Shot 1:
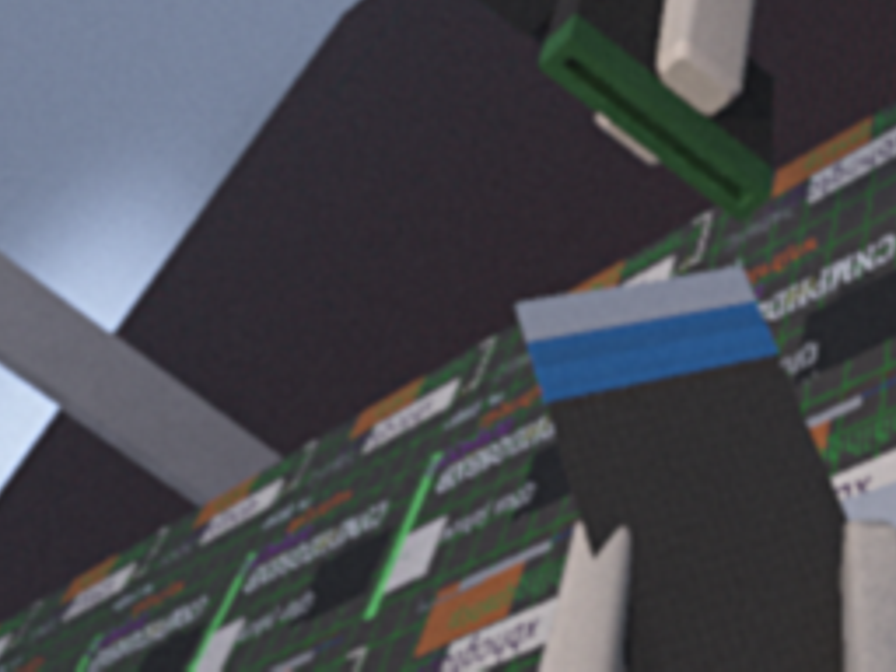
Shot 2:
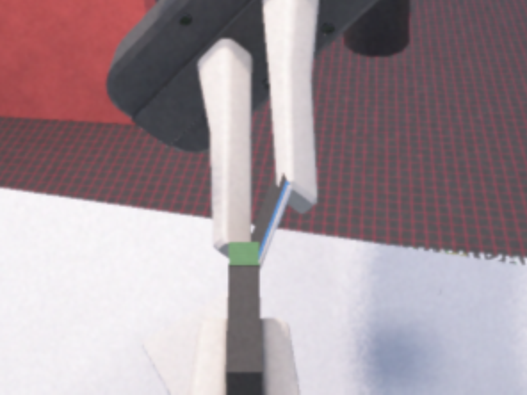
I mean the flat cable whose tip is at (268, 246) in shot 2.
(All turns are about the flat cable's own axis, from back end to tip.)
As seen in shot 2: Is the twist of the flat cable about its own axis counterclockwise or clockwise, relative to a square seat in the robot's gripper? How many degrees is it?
counterclockwise, 25°
